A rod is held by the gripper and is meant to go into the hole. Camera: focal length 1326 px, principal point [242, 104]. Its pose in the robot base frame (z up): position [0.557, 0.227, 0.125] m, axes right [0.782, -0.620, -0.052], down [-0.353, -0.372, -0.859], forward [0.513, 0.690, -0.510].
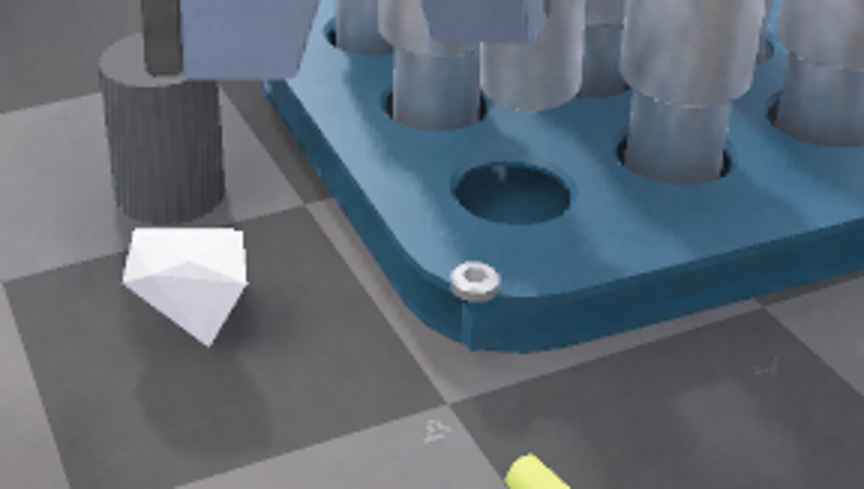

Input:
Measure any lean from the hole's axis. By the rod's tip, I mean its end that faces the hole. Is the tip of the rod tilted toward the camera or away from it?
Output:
away
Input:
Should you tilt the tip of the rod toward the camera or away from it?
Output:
toward
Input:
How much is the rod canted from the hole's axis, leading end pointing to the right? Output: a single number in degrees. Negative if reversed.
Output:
2
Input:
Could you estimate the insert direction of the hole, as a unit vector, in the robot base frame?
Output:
[0.00, 0.00, -1.00]
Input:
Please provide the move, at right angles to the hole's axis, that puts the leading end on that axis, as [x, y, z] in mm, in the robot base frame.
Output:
[-1.6, 0.6, 0.0]
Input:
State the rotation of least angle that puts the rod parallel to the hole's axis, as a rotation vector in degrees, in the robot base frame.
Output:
[-4, 8, 0]
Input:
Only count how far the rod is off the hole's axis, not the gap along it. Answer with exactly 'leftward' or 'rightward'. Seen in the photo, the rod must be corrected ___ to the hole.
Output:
leftward
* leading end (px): [529, 84]
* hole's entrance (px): [512, 187]
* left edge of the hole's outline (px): [455, 183]
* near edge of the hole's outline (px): [510, 221]
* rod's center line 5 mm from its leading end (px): [530, 56]
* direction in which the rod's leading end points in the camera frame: [0.12, 0.77, 0.62]
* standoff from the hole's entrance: 1.8 cm
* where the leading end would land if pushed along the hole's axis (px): [523, 185]
